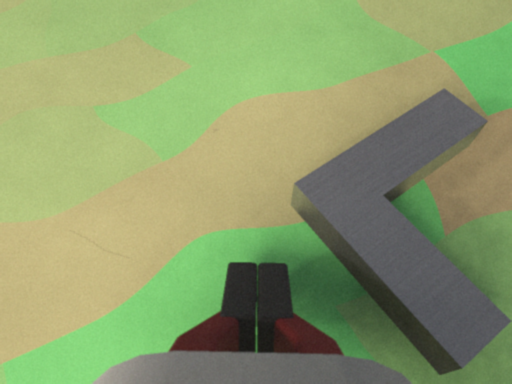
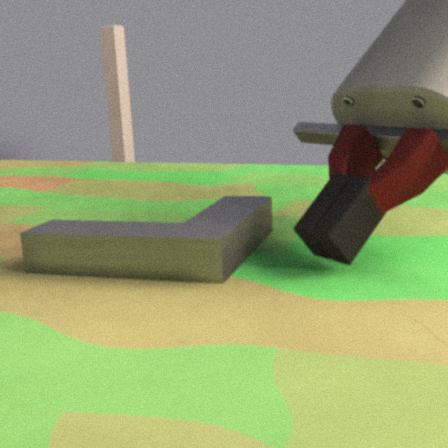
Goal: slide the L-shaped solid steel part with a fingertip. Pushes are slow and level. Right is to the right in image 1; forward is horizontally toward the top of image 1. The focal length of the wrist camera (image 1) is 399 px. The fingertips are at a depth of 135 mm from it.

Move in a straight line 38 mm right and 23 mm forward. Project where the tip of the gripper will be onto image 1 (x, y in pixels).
[361, 222]

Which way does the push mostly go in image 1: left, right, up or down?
right

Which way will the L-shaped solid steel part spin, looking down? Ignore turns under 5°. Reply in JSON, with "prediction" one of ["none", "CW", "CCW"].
{"prediction": "none"}

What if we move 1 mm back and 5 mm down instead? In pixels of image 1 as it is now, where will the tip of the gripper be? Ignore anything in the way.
[257, 290]
